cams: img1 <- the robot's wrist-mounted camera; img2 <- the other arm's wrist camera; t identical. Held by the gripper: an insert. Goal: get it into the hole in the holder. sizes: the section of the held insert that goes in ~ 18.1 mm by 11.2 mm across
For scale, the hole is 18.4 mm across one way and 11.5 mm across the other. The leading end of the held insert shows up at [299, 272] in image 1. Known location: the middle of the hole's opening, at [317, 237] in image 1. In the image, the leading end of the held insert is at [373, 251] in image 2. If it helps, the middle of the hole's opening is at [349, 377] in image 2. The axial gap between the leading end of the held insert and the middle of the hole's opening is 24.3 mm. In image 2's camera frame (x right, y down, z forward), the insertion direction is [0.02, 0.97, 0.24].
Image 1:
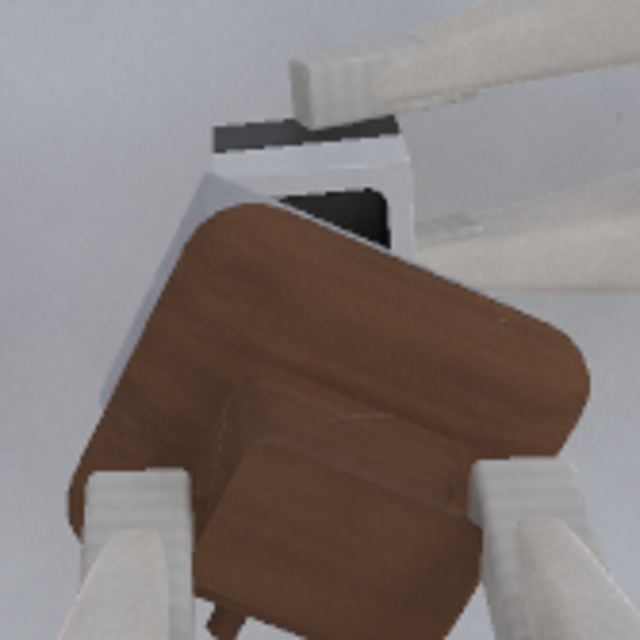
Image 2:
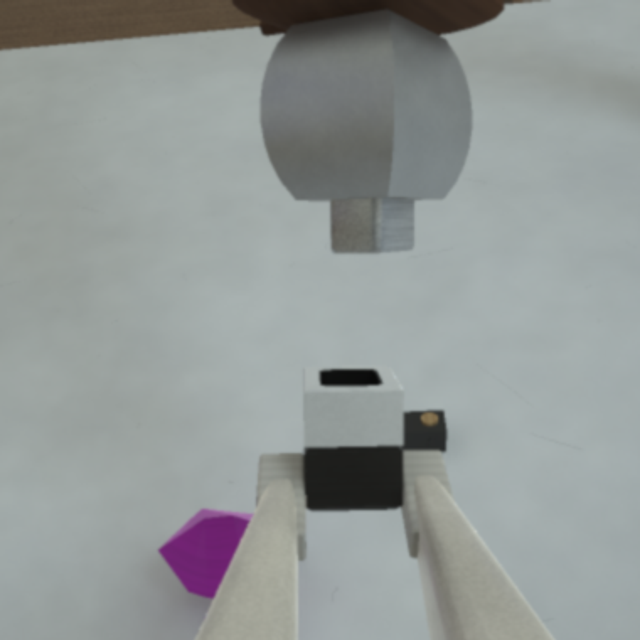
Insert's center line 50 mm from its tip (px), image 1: [328, 475]
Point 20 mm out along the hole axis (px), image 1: [327, 295]
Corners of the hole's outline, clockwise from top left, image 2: [320, 369], [374, 368], [382, 385], [321, 386]
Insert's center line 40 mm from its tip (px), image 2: [372, 29]
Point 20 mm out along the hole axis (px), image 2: [348, 275]
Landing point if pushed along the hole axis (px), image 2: [373, 373]
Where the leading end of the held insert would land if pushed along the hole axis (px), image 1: [289, 203]
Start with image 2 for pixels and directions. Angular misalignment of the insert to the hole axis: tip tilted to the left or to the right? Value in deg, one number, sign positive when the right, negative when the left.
0
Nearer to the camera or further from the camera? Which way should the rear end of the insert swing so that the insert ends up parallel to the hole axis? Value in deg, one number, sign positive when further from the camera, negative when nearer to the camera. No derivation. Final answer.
0
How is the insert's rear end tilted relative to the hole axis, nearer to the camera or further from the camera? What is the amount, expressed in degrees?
0 deg
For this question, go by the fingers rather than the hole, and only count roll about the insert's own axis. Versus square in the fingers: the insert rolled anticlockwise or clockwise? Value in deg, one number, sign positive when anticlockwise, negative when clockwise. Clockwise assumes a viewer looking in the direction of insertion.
-27
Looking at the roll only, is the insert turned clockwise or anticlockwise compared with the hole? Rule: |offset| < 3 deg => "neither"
Clockwise
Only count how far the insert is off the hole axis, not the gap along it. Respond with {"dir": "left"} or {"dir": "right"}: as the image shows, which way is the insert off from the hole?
{"dir": "right"}
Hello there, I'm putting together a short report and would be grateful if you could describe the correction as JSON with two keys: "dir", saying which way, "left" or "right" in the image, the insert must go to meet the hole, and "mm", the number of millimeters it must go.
{"dir": "left", "mm": 4.9}
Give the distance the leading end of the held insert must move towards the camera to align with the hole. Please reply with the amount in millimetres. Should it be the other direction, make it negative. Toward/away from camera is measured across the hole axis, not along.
3.6
